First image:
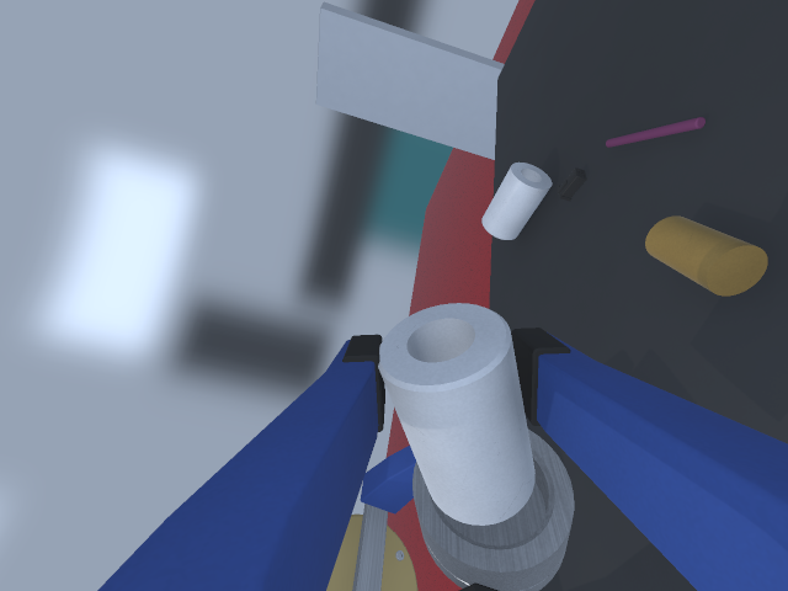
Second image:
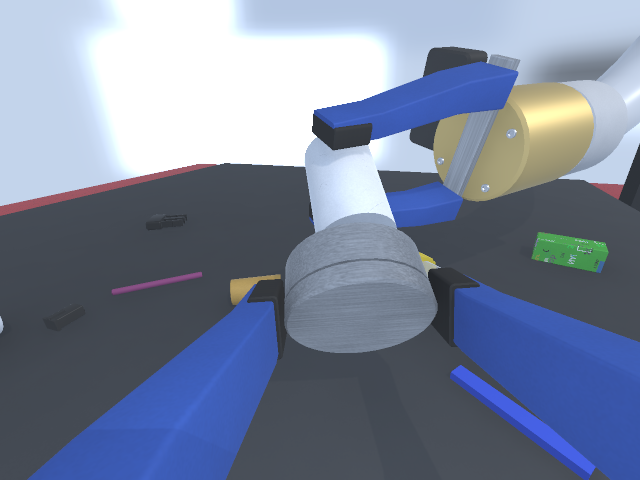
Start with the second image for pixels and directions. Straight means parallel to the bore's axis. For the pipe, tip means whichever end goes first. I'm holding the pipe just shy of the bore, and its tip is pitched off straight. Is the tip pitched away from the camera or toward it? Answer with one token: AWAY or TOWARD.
AWAY

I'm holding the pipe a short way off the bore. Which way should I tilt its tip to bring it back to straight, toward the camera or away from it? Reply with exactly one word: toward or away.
toward

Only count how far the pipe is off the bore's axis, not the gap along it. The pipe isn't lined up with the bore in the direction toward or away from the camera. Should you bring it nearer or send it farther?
Farther

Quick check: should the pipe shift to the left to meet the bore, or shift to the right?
It should shift to the left.

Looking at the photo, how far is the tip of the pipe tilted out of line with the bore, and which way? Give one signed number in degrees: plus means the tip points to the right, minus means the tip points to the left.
3°
